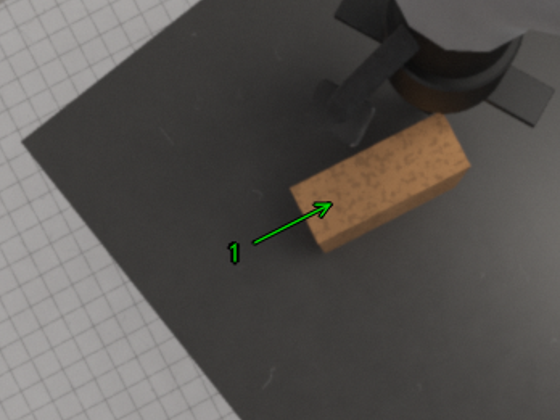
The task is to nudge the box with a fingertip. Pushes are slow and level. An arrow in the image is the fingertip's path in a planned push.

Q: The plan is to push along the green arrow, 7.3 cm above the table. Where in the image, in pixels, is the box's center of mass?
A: (379, 187)

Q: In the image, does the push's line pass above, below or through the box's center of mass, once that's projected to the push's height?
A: Through it

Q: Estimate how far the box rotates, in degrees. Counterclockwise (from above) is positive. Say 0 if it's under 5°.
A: 0
